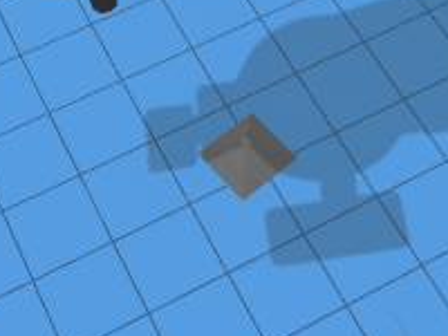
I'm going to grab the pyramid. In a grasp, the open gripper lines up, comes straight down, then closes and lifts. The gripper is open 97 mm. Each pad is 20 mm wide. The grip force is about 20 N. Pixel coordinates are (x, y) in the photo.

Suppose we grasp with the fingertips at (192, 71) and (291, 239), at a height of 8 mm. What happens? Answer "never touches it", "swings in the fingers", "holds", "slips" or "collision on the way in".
slips
